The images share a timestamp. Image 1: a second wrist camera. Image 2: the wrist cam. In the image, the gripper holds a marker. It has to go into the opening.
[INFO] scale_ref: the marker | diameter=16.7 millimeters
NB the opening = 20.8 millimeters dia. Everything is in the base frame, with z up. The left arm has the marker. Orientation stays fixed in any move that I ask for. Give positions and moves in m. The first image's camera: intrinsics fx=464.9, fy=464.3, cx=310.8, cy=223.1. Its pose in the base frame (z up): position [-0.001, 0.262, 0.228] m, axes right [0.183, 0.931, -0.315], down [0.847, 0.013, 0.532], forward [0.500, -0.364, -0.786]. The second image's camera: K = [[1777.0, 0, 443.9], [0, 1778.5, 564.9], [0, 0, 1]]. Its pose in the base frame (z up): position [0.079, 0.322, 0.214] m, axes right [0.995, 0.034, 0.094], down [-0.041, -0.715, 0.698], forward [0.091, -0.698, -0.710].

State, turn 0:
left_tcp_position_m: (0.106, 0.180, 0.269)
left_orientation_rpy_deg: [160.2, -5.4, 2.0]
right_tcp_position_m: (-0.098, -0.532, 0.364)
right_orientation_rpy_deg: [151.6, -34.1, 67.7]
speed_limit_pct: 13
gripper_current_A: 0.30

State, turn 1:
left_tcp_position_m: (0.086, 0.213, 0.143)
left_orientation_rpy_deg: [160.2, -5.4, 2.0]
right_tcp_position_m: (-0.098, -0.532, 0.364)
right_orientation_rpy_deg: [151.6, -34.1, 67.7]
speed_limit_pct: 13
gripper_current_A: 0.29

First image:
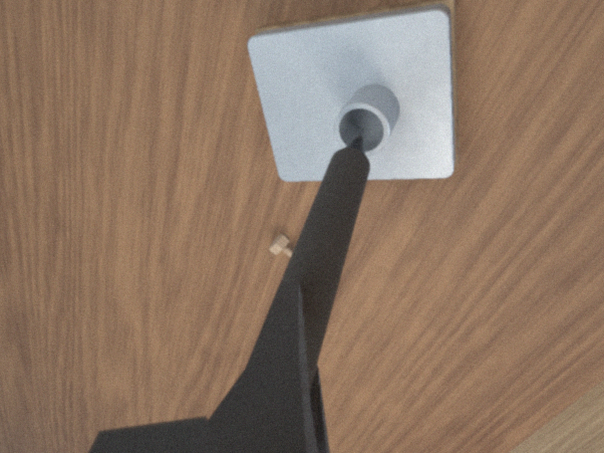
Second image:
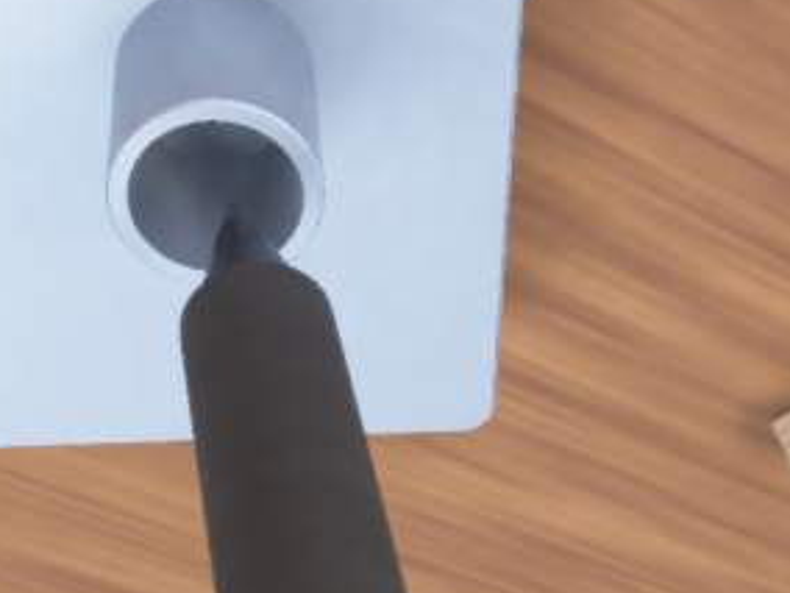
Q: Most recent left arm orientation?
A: [160.2, -5.4, 2.0]

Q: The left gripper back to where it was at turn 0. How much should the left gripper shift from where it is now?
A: (0.020, -0.033, 0.126)
